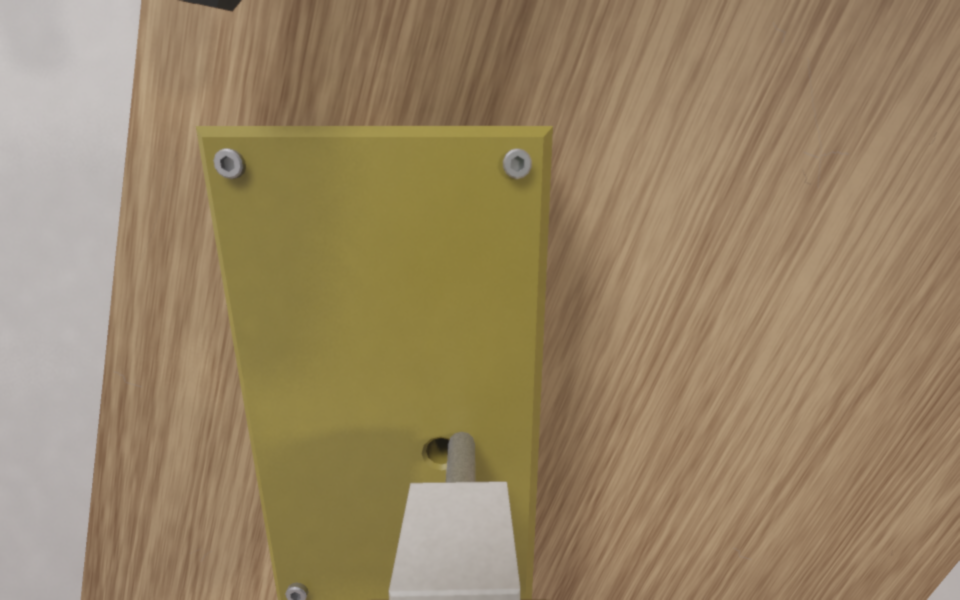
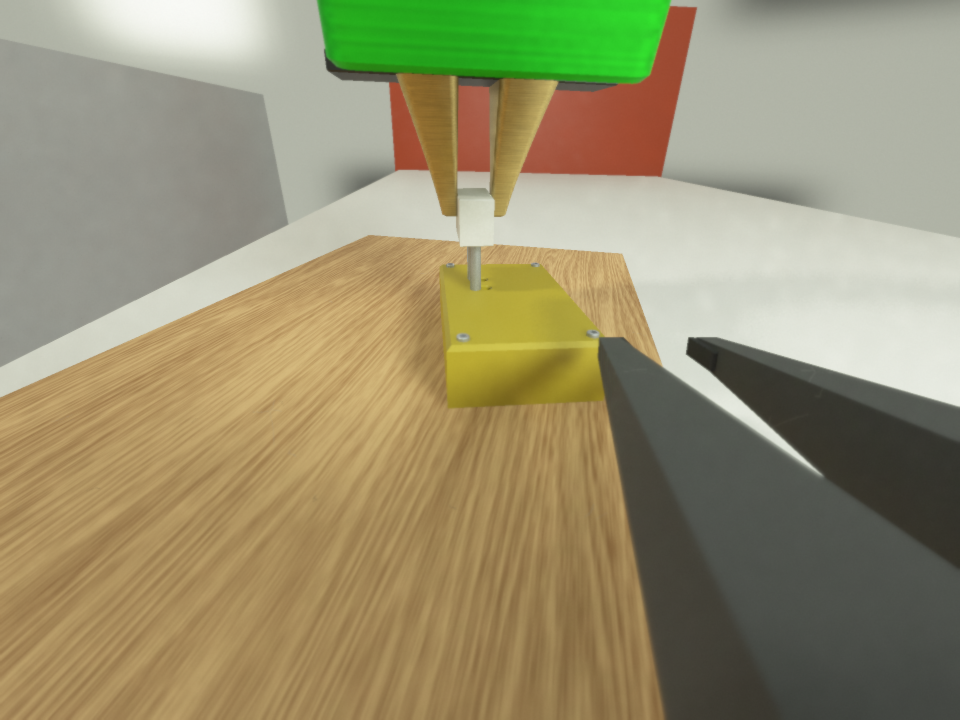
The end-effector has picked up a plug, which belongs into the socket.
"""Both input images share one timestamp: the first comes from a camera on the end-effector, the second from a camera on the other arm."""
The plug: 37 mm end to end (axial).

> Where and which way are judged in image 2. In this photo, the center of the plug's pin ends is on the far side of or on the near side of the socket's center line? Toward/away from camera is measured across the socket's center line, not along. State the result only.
near side
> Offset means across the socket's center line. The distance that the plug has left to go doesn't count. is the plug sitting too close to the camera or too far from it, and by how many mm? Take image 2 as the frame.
too close to the camera, 3 mm
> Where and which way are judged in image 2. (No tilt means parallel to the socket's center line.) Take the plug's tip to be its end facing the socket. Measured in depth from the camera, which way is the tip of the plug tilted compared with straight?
Away from the camera
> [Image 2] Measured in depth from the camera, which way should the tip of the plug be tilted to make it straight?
Toward the camera
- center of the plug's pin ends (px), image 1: (462, 472)
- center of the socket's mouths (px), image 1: (442, 480)
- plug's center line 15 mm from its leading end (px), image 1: (460, 532)
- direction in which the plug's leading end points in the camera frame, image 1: [-0.02, -0.24, 0.97]
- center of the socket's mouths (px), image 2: (482, 283)
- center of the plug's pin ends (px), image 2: (474, 283)
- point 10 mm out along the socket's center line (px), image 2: (482, 260)
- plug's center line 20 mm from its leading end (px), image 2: (473, 237)
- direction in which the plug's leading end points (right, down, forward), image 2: [-0.01, 0.85, 0.53]
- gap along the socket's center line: 1 mm
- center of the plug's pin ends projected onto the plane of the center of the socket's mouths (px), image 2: (474, 284)
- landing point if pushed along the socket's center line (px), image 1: (462, 470)
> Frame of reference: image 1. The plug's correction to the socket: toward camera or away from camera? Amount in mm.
Away from camera, 3 mm.
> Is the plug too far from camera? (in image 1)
No
